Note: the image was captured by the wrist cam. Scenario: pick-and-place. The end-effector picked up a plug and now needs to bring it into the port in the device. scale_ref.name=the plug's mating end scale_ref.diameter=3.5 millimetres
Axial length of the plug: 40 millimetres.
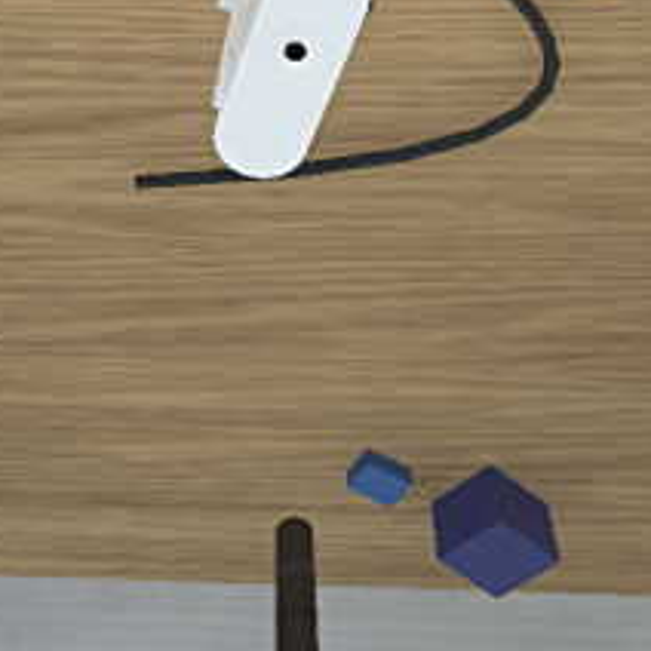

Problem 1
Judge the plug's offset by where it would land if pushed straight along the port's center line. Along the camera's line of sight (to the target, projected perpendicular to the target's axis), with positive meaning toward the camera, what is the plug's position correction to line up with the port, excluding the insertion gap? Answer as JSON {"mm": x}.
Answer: {"mm": 2.1}
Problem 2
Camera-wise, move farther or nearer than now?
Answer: Nearer
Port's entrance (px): (295, 51)
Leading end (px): (294, 525)
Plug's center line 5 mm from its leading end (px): (295, 583)
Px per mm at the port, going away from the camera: 5.0
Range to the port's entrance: 15.3 cm
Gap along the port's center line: 78.7 mm
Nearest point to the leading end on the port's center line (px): (264, 508)
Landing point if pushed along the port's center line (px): (310, 62)
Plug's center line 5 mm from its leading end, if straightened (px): (292, 586)
